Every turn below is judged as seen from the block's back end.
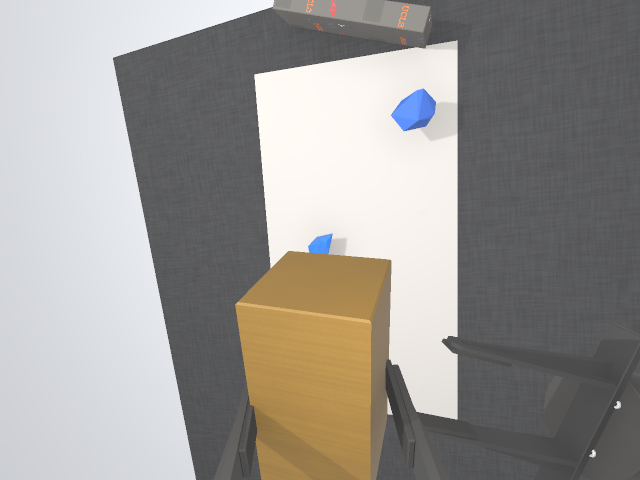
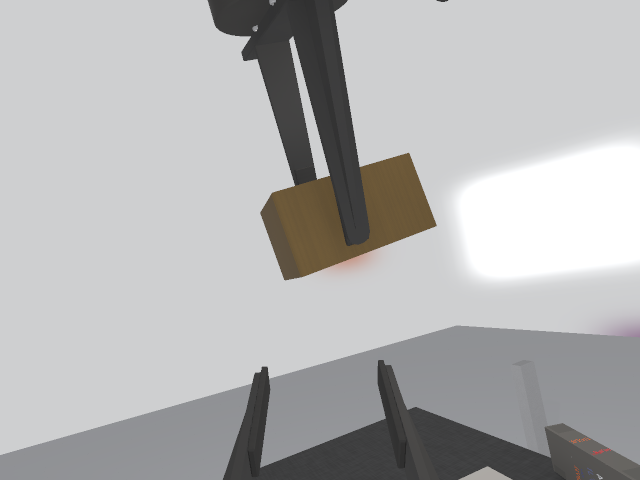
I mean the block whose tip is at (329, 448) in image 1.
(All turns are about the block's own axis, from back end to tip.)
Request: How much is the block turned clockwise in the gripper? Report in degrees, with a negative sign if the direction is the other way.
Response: +19
